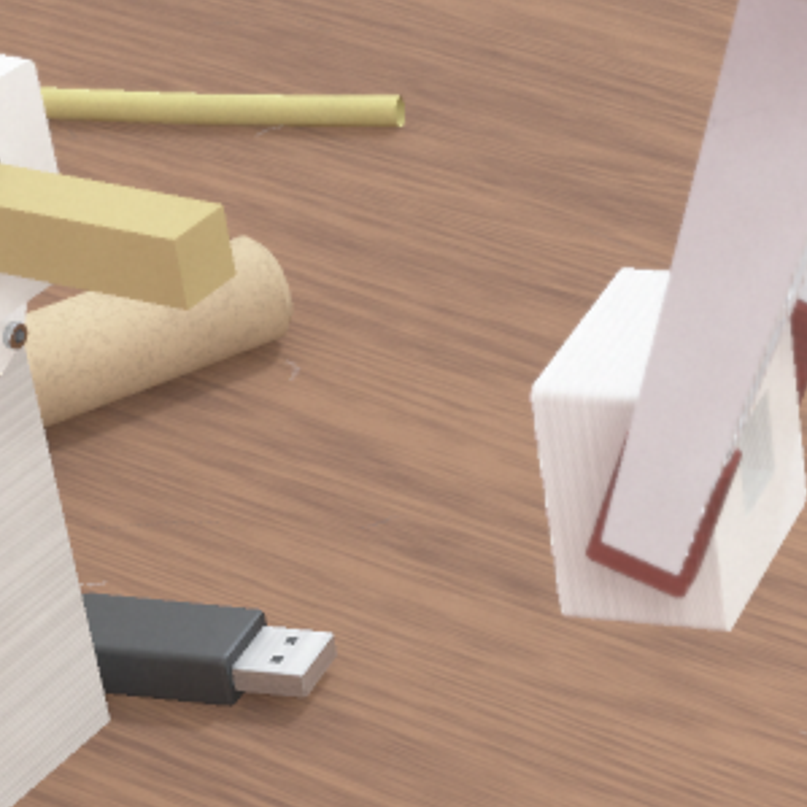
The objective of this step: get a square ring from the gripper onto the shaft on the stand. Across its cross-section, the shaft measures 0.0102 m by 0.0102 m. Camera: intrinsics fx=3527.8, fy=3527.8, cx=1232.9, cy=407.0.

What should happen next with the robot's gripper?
Tilt the square ring's rear end 6 degrees toward the bottom of the picture and 9 degrees toward the viewer, pivoting on its leading end. Shift the square ring 12.8 mm toward the top of the picture and 5.8 mm away from the viewer. Then slide it straight on.
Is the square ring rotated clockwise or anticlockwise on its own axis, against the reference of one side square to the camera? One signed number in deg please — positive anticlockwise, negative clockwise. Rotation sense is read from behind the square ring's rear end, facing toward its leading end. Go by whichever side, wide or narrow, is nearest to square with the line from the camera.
32
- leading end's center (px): (592,440)
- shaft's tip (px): (205,257)
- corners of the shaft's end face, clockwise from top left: (173,239), (223,204), (236,274), (188,310)
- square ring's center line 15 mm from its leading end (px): (711,449)
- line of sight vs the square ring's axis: 69 degrees
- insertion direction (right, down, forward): [-0.92, -0.17, 0.34]
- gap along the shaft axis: 63.7 mm
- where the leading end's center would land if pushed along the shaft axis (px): (157,350)
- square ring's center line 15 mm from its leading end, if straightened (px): (701,462)
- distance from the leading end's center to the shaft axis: 14.1 mm
